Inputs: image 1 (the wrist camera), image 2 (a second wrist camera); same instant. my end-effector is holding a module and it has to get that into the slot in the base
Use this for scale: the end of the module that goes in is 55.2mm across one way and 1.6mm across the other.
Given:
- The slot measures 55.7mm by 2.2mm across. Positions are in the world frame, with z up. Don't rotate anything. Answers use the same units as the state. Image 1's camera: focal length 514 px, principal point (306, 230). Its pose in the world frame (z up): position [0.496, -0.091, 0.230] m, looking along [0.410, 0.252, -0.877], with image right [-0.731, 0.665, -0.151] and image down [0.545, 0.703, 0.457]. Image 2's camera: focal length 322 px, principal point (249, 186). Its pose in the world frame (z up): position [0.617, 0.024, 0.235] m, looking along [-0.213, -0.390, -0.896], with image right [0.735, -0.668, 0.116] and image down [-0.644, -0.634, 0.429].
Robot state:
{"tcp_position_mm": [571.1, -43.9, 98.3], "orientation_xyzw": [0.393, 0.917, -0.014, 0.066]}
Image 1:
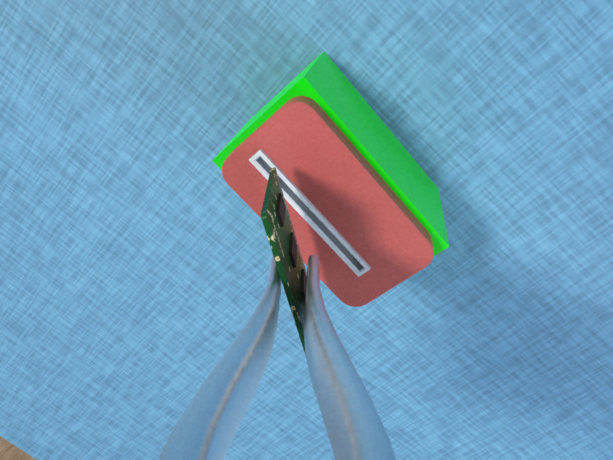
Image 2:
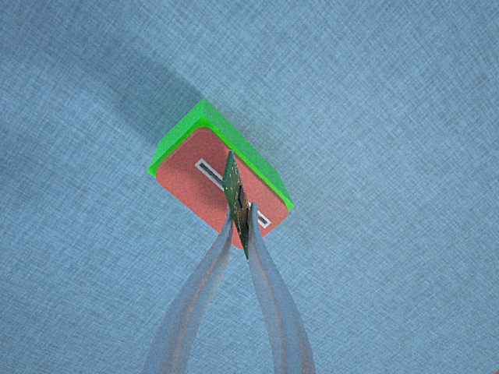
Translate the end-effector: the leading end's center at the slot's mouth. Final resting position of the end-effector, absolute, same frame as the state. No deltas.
[564.2, -45.0, 89.0]
